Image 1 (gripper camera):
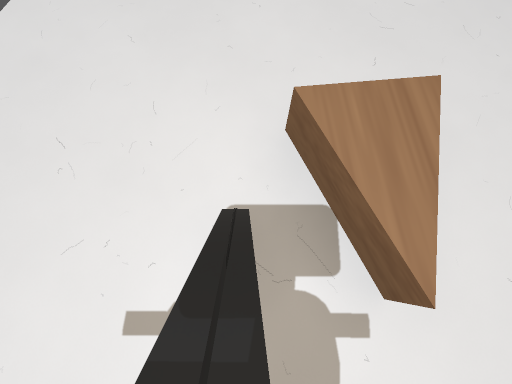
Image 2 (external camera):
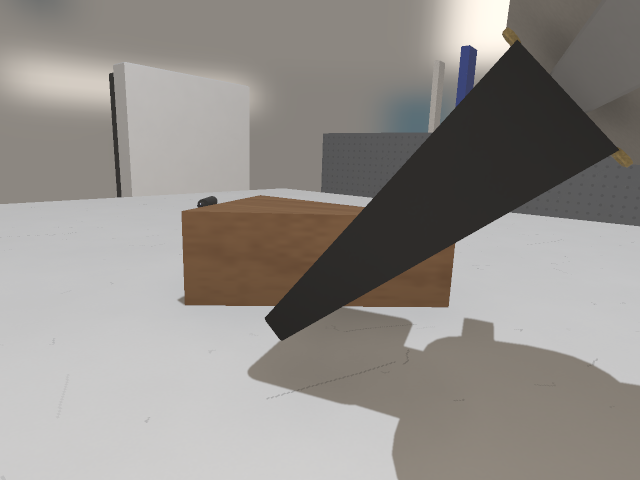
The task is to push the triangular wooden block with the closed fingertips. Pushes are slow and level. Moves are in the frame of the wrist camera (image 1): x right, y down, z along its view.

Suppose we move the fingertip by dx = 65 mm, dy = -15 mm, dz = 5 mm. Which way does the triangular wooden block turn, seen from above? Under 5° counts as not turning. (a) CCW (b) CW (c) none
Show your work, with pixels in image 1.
The push goes from [235, 214] to [362, 184].
In image 1, it goes mostly right.
The center of mass is at [368, 160]. Projected to the push's height, it's at [364, 164].
The push's line passes below the center of mass.
Pushing right, below the center of mass, turns it counterclockwise.
Answer: a

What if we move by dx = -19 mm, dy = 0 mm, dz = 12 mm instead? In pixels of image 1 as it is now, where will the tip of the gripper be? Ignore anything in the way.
[203, 212]
